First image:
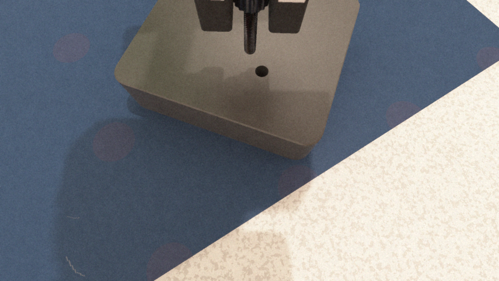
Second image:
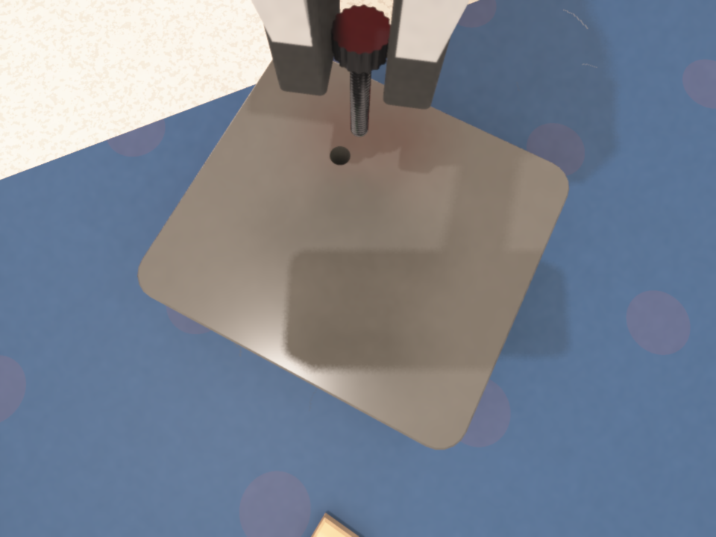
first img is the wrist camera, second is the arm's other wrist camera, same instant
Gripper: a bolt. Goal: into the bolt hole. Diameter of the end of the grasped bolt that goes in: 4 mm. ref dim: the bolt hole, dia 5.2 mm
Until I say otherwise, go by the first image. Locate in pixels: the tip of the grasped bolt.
(249, 49)
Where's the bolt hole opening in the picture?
(261, 71)
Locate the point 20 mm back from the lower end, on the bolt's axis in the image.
(251, 2)
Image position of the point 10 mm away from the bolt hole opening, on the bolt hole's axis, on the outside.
(263, 54)
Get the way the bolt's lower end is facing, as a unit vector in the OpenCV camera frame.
[-0.01, 0.26, 0.96]
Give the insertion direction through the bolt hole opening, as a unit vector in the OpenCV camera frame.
[0.00, 0.32, 0.95]
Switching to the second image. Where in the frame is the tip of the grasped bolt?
(359, 129)
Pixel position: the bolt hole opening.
(340, 155)
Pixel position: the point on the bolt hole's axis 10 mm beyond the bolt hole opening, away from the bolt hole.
(338, 134)
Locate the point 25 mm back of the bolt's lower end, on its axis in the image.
(361, 30)
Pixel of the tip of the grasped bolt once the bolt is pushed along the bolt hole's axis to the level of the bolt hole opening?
(358, 157)
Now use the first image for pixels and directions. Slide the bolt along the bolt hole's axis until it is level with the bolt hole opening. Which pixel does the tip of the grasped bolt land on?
(249, 71)
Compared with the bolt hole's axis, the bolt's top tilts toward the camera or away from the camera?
Toward
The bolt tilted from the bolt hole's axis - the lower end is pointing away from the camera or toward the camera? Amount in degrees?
Away, 4°
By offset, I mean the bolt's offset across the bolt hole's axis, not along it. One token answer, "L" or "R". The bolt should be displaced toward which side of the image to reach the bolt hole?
R
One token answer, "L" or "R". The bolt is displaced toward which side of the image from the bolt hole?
L
